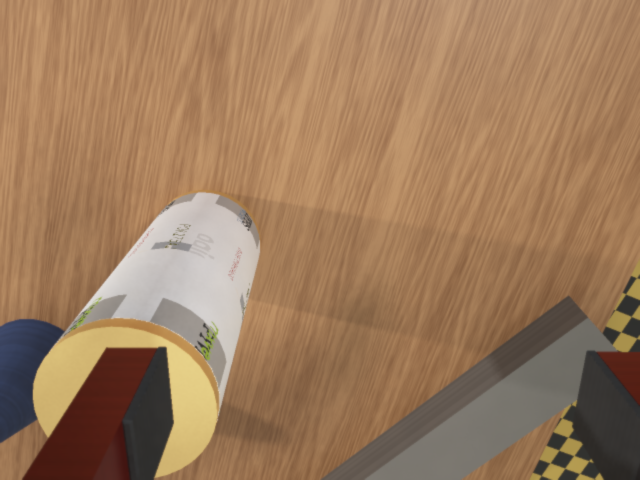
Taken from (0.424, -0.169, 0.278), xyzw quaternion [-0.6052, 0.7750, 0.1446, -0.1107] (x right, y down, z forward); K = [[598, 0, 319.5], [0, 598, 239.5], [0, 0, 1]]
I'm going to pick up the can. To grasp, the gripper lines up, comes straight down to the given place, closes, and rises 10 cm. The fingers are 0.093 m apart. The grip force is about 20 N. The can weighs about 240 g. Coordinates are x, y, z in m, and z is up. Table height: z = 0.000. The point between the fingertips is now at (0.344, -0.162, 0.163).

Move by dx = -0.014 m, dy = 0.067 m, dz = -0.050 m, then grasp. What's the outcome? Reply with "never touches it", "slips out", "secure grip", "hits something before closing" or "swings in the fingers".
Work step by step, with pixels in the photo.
Open fingertips: (26, 372) and (312, 374)
Their height above the table: 0.112 m
Way in: clear.
The fingers overlap it by 0.022 m from their tips.
Width at the pads: 0.053 m
Once gripped, the pads press on it head-on.
Weight: about 240 g
Center of mass: (177, 302), 0.003 m horizontally from the middle of where it's gripped
The pads can hold that.
Answer: secure grip

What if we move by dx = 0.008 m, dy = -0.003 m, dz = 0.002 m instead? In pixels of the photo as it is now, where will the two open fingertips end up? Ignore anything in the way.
(168, 357) and (589, 361)

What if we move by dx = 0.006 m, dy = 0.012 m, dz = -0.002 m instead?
(113, 370) and (517, 373)
